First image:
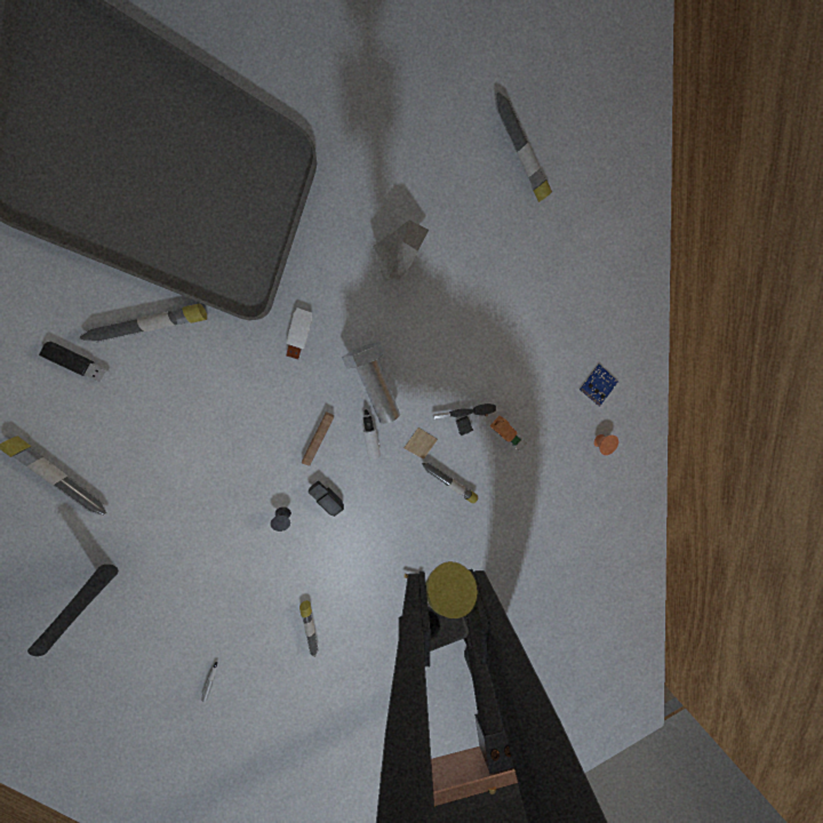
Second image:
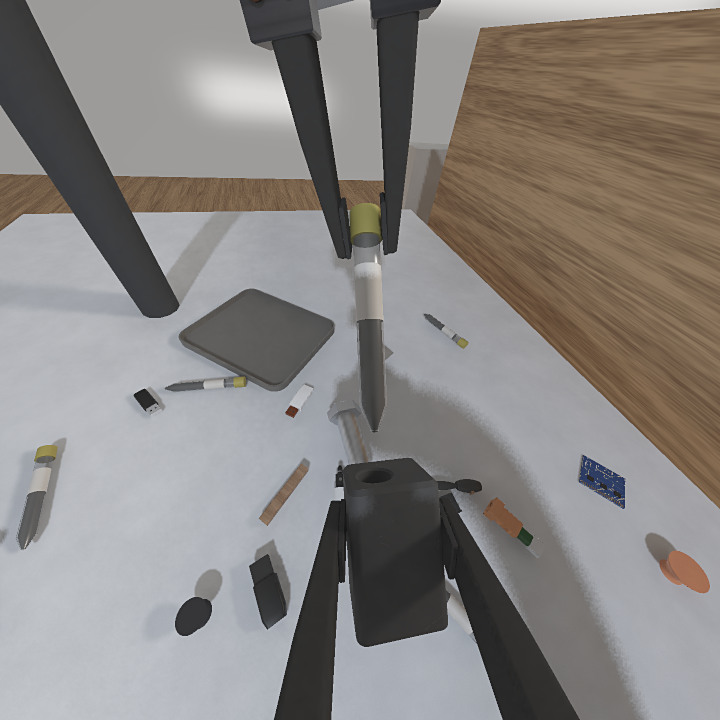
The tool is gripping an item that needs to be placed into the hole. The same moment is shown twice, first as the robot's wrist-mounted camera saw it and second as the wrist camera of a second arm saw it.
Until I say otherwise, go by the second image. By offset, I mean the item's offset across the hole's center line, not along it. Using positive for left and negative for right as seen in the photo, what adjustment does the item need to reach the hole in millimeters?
+1.1 mm

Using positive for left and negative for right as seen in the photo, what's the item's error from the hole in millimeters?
-1.1 mm

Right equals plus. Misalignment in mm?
1.1 mm

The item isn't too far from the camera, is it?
Yes, it is.
